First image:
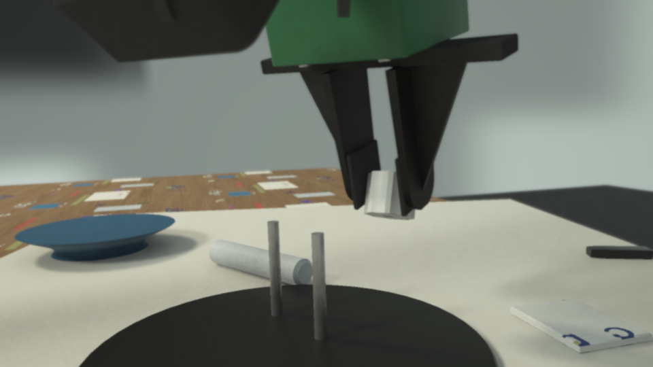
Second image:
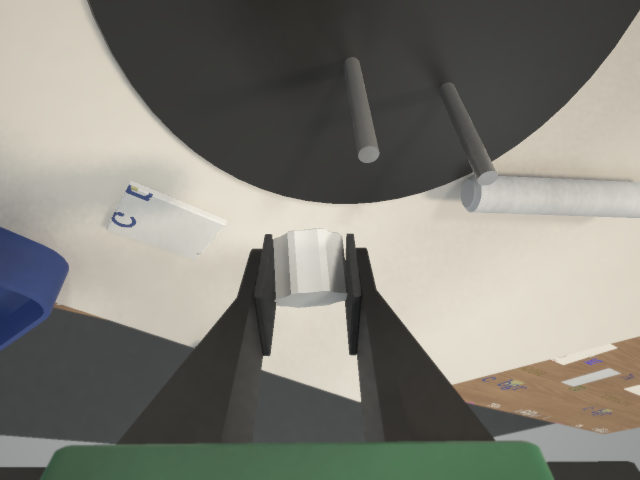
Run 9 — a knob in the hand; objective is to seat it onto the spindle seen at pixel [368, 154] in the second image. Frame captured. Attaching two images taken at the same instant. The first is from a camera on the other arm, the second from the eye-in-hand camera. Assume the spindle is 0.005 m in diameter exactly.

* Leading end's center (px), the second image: (307, 241)
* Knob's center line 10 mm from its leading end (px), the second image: (309, 274)
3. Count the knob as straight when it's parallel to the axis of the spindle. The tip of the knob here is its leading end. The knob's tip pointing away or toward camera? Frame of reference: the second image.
toward
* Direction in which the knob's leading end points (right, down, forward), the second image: [-0.08, -0.93, 0.35]
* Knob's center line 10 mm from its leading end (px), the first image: (391, 192)
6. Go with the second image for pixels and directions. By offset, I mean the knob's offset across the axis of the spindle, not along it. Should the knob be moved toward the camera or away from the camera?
toward the camera
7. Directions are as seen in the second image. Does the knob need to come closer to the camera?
Yes.
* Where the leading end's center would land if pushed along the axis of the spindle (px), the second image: (307, 232)
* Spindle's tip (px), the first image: (317, 233)
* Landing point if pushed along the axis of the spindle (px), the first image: (389, 224)
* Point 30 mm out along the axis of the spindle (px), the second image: (388, 256)
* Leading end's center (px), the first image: (388, 216)
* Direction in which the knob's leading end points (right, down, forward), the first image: [-0.12, 0.98, -0.15]
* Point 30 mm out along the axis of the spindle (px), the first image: (315, 156)
